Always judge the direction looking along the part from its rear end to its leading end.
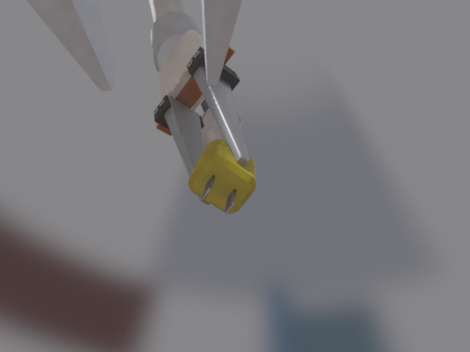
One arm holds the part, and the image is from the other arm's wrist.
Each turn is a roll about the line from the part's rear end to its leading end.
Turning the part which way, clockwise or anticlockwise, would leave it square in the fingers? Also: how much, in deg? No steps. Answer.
anticlockwise, 5 degrees
